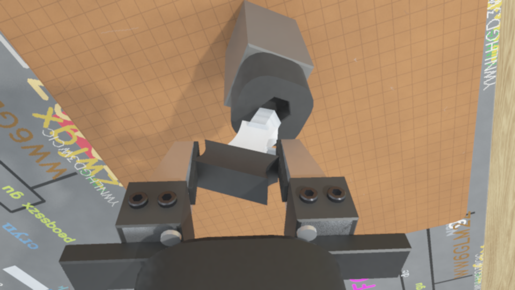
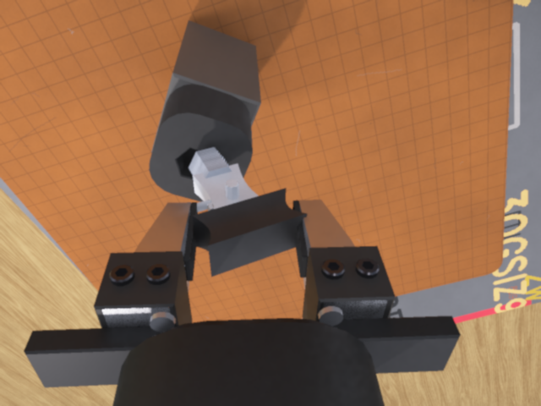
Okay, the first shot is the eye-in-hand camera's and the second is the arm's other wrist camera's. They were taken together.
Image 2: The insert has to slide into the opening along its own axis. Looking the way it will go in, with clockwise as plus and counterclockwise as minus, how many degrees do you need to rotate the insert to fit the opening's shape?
+21°
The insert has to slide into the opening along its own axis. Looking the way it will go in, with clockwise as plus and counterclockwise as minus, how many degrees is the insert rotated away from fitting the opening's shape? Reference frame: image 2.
-21°
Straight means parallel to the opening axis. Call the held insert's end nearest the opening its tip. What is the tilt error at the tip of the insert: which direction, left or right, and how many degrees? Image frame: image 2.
Left, 23°
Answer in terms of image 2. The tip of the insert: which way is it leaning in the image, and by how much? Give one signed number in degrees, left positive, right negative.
23°
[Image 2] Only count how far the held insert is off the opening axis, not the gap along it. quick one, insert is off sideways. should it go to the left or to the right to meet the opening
to the left
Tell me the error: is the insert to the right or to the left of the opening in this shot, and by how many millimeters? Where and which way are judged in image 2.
To the right, 4 millimeters
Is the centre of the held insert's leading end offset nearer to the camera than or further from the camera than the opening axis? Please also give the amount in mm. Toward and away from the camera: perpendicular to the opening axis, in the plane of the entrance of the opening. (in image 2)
nearer, 4 mm
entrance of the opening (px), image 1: (276, 110)
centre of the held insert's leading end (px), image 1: (267, 119)
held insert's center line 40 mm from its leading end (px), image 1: (232, 174)
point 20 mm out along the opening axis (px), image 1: (280, 137)
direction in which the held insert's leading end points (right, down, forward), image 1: [0.34, -0.55, 0.76]
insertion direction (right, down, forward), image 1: [-0.06, -0.62, 0.78]
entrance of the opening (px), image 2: (195, 165)
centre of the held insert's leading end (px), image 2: (206, 162)
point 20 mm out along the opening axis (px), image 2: (190, 198)
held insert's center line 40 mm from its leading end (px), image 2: (252, 234)
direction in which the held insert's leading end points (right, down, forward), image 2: [-0.44, -0.59, 0.67]
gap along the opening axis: 3 mm
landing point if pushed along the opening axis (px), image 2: (206, 158)
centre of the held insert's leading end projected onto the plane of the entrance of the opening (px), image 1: (266, 116)
